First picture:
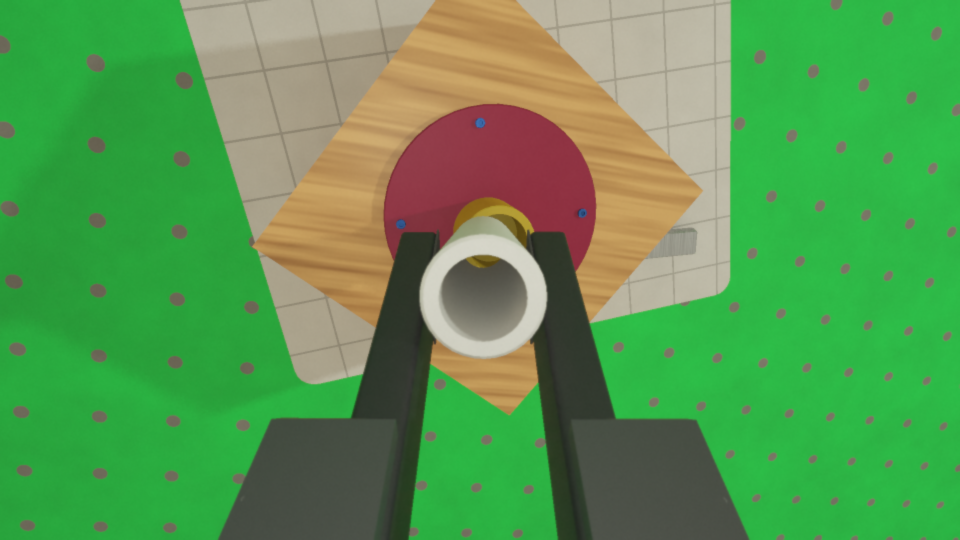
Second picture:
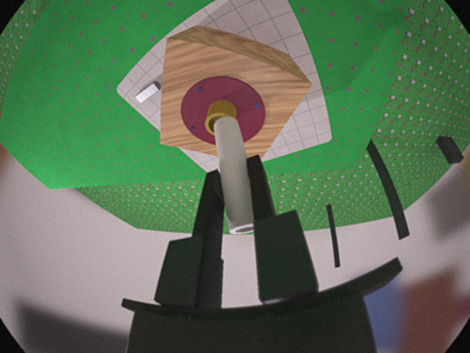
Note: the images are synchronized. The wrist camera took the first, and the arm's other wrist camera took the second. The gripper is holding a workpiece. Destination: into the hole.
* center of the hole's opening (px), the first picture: (498,243)
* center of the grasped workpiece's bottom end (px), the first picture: (483,246)
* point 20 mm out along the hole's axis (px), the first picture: (509,255)
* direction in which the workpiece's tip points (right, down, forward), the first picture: [0.01, -0.15, 0.99]
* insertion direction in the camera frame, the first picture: [-0.17, -0.27, 0.95]
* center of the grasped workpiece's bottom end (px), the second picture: (226,126)
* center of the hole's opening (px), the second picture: (220,125)
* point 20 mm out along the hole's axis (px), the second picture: (217,138)
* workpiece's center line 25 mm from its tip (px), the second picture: (229,143)
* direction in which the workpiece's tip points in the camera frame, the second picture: [-0.17, -0.85, 0.50]
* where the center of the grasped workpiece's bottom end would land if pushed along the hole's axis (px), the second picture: (226,123)
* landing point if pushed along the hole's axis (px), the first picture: (481,244)

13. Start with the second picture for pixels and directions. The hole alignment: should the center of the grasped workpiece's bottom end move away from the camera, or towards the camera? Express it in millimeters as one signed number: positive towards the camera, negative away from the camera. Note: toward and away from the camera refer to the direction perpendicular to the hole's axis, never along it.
-3.8

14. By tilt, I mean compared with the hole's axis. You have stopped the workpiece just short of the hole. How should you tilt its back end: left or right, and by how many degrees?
Left, 13°

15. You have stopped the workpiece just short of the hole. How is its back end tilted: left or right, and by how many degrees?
Right, 13°

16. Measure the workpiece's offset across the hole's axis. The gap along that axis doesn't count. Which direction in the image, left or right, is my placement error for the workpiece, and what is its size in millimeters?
Right, 6.2 mm

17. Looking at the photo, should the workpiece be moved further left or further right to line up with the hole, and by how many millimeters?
Further left, 6.2 mm

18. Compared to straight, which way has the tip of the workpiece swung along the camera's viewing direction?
Toward the camera

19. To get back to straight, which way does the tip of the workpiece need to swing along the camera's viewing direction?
Away from the camera

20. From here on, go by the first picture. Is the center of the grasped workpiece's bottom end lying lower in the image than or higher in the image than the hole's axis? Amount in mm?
0.1 mm lower

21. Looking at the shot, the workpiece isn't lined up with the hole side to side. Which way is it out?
Left
